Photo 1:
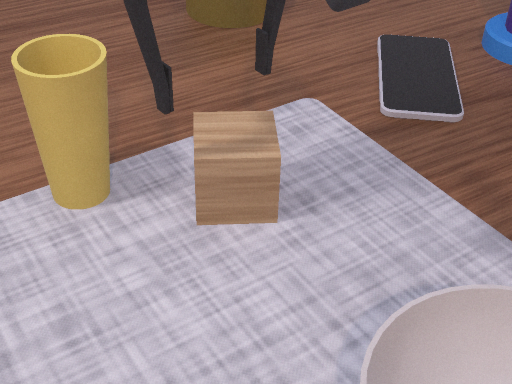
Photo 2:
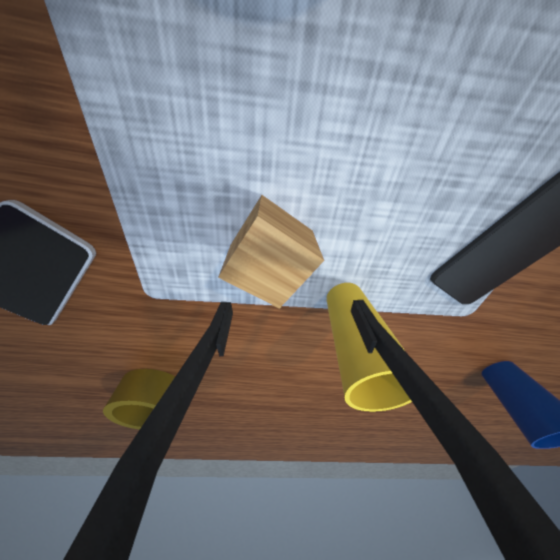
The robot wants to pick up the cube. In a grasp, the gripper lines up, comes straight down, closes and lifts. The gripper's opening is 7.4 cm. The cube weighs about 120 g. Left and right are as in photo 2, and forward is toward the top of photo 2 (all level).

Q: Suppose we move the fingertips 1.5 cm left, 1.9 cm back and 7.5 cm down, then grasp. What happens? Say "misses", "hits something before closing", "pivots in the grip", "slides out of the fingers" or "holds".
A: slides out of the fingers
